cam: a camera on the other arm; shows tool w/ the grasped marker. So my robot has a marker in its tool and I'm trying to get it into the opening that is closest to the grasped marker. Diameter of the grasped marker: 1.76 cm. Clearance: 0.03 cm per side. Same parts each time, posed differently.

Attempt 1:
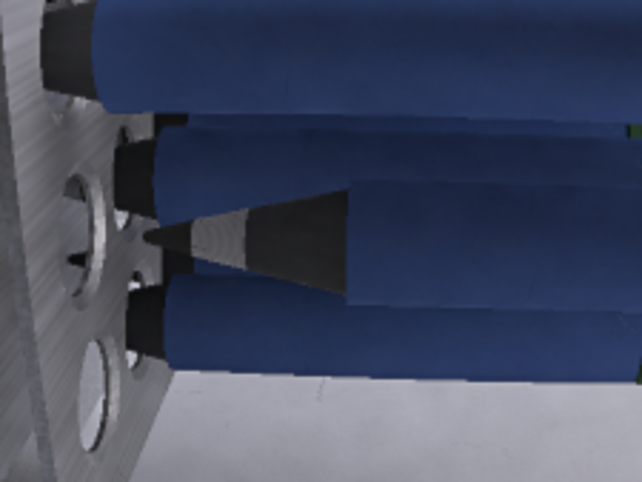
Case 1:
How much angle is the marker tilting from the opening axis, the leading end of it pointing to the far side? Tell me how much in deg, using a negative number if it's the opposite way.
0
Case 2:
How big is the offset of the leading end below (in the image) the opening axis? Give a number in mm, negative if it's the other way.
0.0
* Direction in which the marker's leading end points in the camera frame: [-0.99, -0.03, 0.13]

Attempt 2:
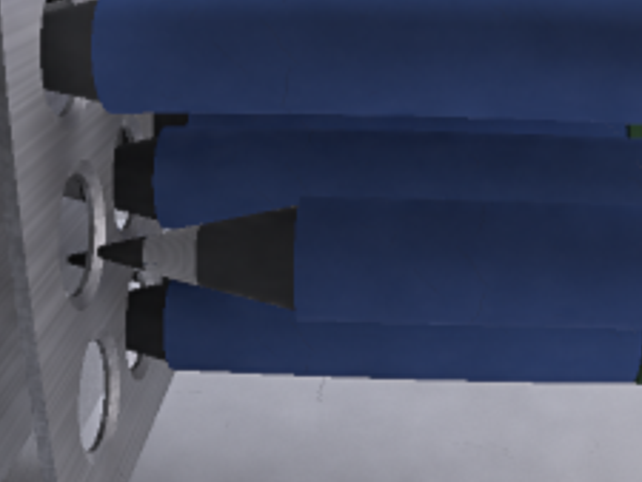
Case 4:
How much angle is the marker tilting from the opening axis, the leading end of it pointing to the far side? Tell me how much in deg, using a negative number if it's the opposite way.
0
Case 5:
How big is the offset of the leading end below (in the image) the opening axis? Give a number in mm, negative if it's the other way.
2.4
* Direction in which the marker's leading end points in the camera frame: [-0.99, -0.03, 0.13]

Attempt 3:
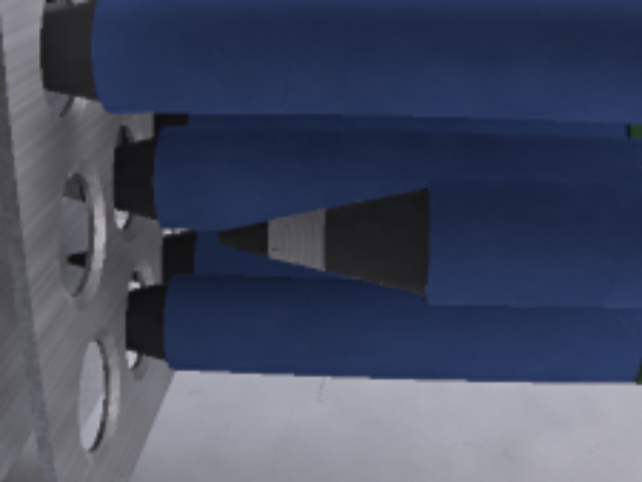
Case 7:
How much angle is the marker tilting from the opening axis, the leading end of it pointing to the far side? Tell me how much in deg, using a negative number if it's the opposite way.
0
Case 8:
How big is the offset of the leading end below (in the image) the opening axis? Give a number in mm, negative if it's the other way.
-0.1
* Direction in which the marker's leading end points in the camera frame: [-0.99, -0.02, 0.13]

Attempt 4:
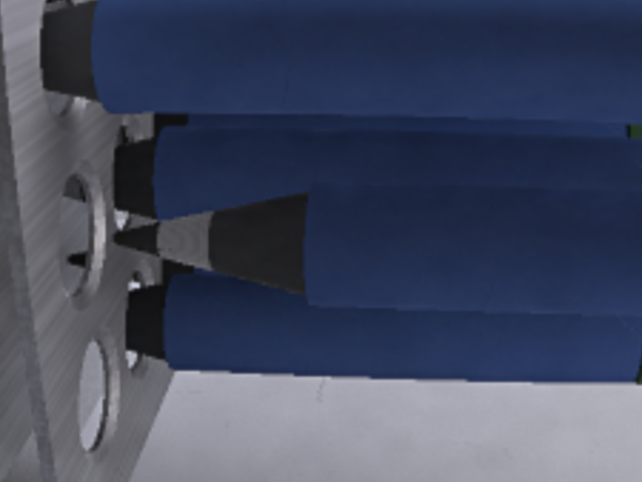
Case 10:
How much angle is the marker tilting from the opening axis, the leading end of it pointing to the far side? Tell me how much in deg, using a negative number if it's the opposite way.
3
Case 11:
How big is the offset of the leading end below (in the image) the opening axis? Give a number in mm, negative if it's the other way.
0.3
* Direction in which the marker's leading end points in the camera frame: [-0.98, -0.03, 0.18]

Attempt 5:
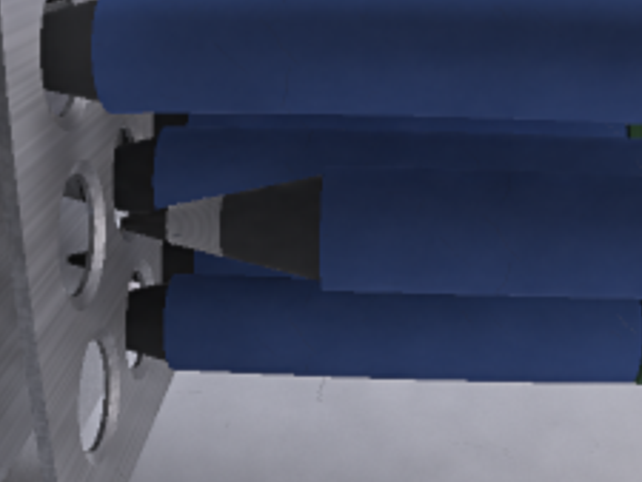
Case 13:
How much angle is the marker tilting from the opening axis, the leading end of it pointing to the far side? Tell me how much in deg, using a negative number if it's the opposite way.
0
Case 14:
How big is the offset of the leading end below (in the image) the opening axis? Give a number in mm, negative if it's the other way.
-1.9
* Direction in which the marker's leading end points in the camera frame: [-0.99, -0.03, 0.13]

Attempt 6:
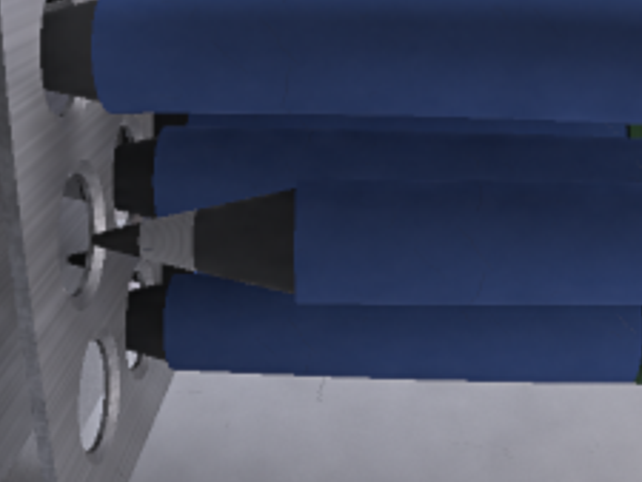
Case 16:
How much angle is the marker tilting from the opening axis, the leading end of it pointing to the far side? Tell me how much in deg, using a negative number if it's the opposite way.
-3
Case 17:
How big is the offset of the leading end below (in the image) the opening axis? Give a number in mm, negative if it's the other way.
0.6
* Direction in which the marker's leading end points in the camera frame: [-1.00, -0.01, 0.08]

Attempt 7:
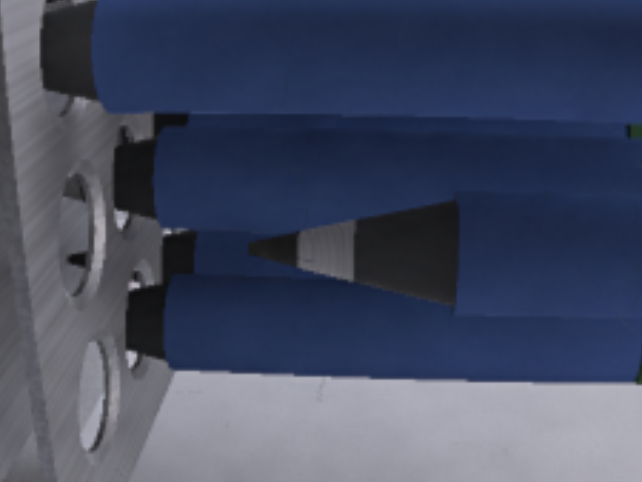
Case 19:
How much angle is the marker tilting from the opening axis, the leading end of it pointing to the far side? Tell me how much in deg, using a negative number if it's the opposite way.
0
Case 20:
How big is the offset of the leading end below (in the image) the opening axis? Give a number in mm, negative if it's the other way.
1.3
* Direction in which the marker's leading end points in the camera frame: [-0.99, -0.02, 0.13]
